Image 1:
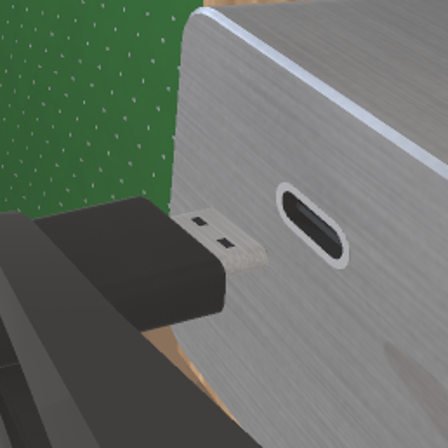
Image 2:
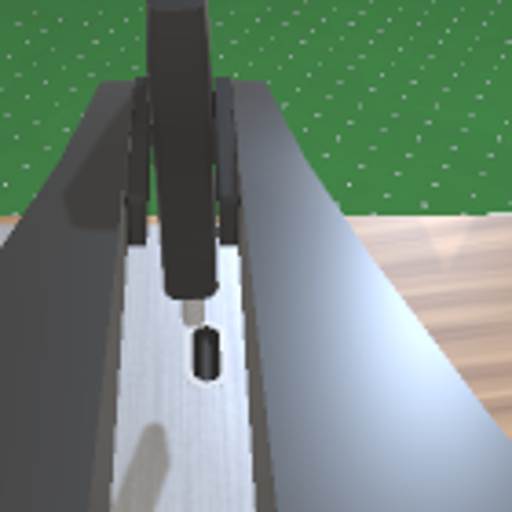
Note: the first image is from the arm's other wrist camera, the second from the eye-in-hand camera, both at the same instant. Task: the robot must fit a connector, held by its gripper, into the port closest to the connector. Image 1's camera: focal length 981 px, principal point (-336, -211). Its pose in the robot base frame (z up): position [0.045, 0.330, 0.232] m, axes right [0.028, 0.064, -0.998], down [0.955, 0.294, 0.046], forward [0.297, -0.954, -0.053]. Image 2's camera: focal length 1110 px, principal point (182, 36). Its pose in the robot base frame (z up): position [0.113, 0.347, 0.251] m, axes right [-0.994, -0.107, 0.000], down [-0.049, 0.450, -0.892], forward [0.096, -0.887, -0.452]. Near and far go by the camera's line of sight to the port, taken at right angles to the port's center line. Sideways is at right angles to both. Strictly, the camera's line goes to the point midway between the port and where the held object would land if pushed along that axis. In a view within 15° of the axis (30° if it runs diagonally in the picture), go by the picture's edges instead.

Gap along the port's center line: 6.9 mm
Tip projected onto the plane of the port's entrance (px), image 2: (192, 347)
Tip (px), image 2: (193, 299)
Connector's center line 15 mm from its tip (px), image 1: (112, 266)
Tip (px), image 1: (239, 236)
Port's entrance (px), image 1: (311, 224)
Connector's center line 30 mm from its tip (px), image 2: (181, 88)
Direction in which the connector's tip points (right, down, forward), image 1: [0.97, -0.12, 0.19]
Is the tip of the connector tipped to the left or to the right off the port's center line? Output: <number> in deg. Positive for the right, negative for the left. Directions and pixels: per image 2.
2
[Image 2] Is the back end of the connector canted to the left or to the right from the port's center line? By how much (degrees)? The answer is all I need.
Left, 2 degrees
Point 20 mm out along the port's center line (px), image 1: (123, 237)
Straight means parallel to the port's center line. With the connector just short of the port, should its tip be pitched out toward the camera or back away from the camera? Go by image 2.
Out toward the camera
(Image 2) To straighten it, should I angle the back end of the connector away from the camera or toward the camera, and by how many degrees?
Away from the camera, 9 degrees
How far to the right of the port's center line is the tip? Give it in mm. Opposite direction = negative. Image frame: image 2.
-1.6
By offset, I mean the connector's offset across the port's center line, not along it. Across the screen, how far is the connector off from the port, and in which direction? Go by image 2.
1.6 mm to the left
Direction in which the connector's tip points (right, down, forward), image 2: [0.04, 0.81, 0.58]
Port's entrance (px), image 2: (206, 353)
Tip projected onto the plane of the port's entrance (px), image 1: (303, 231)
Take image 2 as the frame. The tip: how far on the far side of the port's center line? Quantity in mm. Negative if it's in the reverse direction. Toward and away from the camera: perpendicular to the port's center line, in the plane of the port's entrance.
0.9
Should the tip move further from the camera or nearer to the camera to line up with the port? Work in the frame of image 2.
Nearer
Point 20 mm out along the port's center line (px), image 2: (208, 208)
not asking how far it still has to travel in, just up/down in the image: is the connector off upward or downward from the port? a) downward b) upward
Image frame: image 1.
a
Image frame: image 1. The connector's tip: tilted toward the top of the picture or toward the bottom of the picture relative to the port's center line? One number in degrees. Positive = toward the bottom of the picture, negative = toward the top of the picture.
-7
